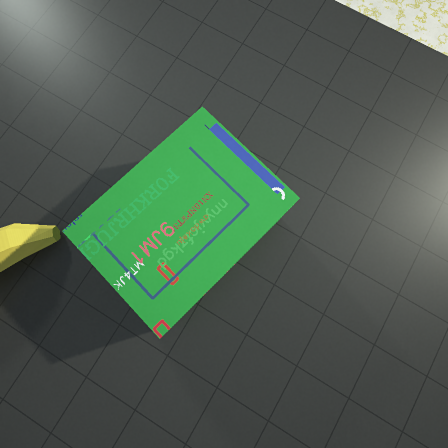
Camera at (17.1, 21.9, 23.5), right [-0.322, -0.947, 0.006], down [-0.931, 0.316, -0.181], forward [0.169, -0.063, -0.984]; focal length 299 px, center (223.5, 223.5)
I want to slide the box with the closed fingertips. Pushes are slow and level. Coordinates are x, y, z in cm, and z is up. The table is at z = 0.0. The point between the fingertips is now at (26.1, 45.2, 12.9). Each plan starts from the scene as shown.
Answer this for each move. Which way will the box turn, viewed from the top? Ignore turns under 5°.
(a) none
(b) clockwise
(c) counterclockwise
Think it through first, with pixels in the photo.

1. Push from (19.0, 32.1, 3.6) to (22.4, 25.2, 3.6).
Center of mass: (188, 223)
Path: (63, 302) to (151, 220)
Looking along the push, its line passes 1.8 cm left of the center of mass.
Pushing on the left turns it clockwise.
Answer: b

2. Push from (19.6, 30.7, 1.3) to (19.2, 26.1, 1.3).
Center of mass: (188, 223)
Path: (96, 286) to (158, 270)
Looking along the push, its line passes 2.6 cm right of the center of mass.
Pushing on the right turns it counterclockwise.
Answer: c
